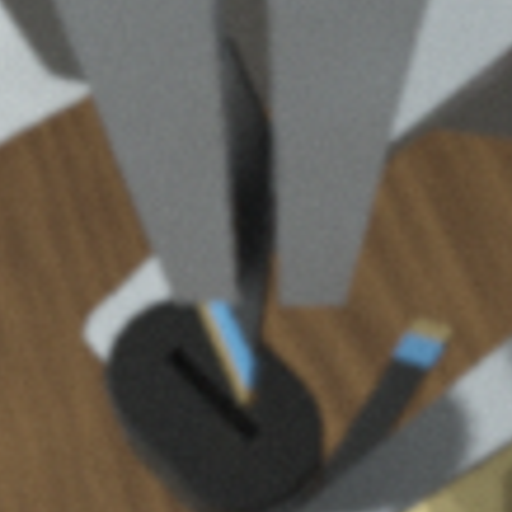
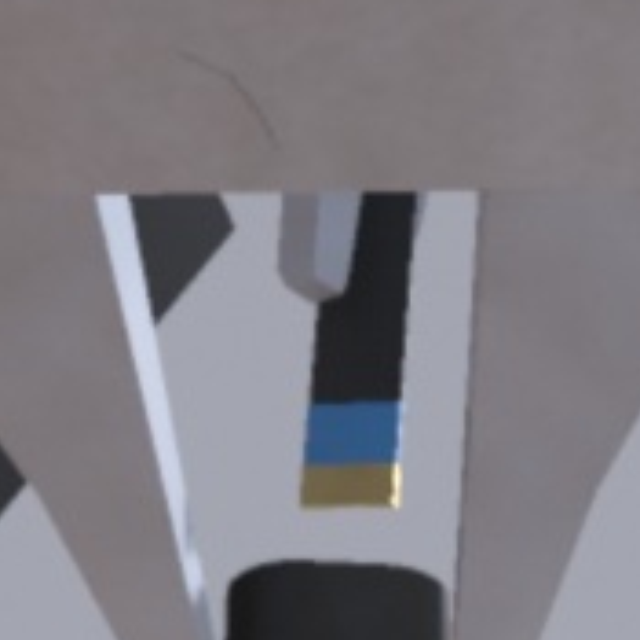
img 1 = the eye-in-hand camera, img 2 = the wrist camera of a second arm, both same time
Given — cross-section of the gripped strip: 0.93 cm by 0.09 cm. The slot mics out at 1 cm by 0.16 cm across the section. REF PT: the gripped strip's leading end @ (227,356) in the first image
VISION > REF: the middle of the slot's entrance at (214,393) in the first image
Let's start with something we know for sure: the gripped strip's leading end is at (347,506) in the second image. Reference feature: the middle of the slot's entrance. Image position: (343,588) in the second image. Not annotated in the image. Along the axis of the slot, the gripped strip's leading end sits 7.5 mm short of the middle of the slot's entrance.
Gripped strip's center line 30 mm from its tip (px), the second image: (371,209)
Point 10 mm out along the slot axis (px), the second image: (345,492)
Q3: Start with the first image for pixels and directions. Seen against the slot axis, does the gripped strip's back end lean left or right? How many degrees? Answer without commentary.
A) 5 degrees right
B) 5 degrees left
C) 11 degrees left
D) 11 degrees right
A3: A
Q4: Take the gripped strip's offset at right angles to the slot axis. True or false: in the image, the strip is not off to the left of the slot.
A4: True
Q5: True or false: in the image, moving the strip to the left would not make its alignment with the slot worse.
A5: True
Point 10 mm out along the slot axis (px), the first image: (209,366)
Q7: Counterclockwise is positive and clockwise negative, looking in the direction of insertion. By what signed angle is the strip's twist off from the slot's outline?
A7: -21°
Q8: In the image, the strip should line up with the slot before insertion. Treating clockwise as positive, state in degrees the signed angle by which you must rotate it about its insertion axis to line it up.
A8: -21°
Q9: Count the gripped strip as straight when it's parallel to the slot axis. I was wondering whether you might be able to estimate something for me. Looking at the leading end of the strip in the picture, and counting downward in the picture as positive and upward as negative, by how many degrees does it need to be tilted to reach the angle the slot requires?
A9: -9°
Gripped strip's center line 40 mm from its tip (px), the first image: (252,126)
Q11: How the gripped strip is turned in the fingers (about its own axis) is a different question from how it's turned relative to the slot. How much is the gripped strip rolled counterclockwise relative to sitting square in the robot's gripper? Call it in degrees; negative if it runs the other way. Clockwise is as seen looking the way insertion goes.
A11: 25
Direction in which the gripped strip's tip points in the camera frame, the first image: [-0.08, 0.40, 0.92]
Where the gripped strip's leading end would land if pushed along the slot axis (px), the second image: (345,579)
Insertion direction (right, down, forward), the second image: [-0.02, 0.95, -0.33]
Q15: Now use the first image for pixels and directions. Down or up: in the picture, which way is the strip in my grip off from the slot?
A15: up
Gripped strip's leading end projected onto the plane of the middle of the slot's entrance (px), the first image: (230,377)
